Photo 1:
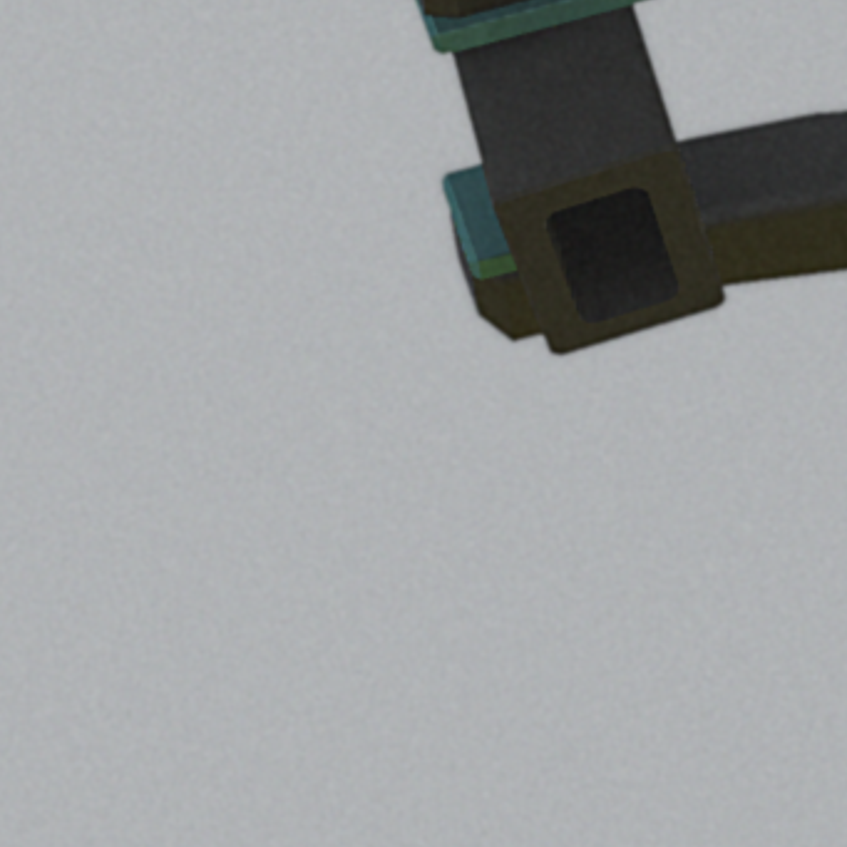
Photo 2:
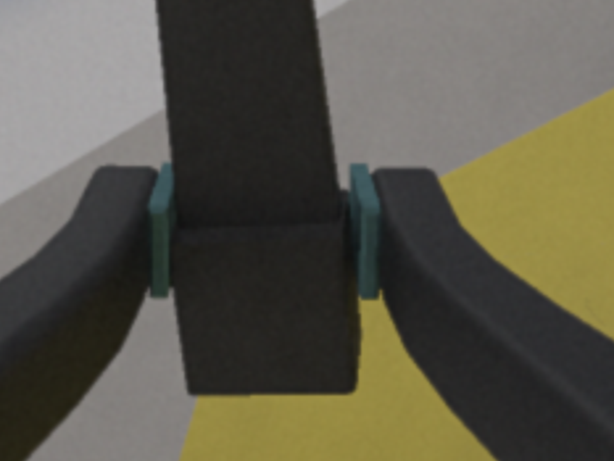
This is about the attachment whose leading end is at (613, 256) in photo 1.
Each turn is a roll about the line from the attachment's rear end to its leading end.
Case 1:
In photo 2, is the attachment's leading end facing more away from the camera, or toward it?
away

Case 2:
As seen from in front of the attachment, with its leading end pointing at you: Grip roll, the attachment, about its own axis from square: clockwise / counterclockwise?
counterclockwise
